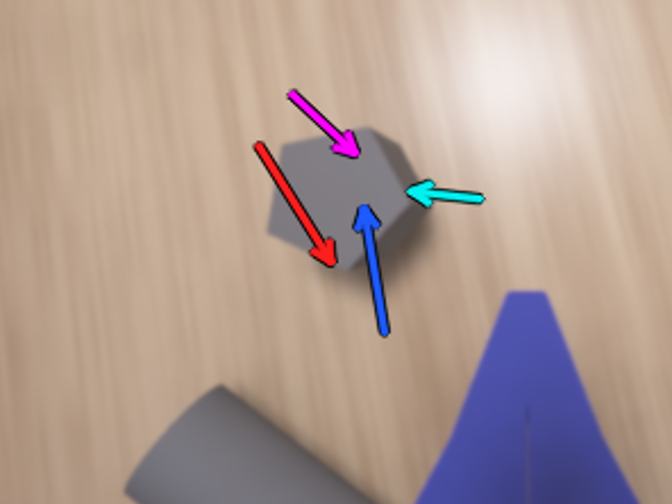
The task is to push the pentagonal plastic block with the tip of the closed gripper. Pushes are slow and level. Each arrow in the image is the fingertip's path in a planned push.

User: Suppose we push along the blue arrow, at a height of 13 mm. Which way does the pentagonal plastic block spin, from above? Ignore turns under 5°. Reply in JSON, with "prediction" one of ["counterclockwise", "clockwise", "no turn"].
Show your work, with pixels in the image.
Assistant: The push goes from [384, 332] to [364, 208].
In the image, it goes mostly up.
The center of mass is at [356, 197]. Projected to the push's height, it's at [363, 198].
The push's line passes through the center of mass.
Pushing up, through the center of mass, slides it with almost no turn.
Answer: {"prediction": "no turn"}
